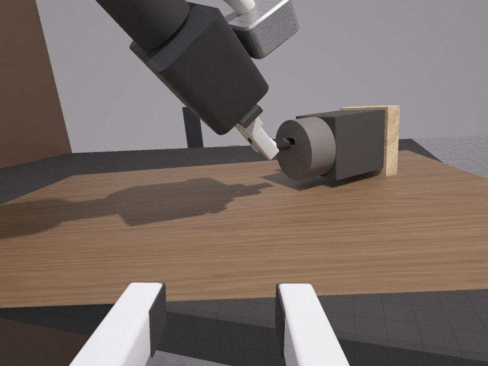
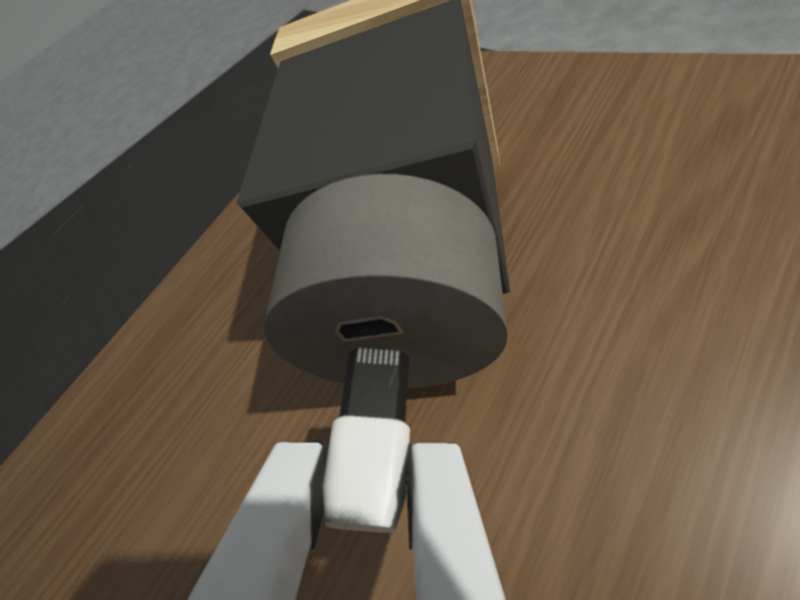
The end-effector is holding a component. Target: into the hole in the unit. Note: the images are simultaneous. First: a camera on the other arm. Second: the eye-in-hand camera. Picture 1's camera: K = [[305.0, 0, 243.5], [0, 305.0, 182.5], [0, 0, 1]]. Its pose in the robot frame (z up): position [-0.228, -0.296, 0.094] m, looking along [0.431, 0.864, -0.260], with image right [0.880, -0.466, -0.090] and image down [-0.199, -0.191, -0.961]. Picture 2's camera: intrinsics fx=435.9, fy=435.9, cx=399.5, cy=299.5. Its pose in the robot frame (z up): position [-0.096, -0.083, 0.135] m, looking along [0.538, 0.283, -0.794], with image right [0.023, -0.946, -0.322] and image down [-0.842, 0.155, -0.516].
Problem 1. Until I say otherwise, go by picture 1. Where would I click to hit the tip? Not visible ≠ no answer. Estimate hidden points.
[286, 143]

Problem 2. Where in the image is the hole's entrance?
[290, 141]

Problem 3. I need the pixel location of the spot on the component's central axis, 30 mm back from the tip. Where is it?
[260, 145]

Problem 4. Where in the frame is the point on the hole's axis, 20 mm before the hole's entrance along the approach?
[274, 144]

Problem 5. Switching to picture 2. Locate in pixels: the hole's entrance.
[366, 328]

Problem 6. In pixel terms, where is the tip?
[379, 355]

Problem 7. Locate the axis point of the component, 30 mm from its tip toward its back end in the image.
[364, 492]

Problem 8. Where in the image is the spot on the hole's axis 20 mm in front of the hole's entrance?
[360, 409]

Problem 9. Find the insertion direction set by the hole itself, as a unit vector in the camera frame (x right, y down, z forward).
[0.02, -0.84, 0.54]

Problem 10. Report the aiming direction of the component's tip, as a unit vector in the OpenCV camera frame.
[0.07, -0.81, 0.58]

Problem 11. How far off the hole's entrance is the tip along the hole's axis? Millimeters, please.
7 mm

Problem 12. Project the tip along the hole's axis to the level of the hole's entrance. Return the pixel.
[380, 328]

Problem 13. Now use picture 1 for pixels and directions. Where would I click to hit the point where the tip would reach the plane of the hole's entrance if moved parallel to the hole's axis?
[292, 142]

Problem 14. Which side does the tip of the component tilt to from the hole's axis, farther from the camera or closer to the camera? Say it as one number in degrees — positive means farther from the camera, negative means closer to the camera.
-1

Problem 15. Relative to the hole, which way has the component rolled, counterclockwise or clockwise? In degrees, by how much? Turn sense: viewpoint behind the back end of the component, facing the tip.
Clockwise, 20 degrees

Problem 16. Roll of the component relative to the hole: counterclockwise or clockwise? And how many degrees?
Clockwise, 20 degrees

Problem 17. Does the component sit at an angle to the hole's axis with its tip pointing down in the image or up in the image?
Down

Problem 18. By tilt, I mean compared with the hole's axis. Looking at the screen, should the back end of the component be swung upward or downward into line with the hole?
downward

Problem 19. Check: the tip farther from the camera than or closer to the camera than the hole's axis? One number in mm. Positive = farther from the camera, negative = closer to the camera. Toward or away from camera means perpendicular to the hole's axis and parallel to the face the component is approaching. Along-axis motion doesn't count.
-3

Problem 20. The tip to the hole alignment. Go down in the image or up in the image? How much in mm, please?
Up, 1 mm

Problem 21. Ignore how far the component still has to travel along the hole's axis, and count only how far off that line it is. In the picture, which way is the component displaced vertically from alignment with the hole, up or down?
Down
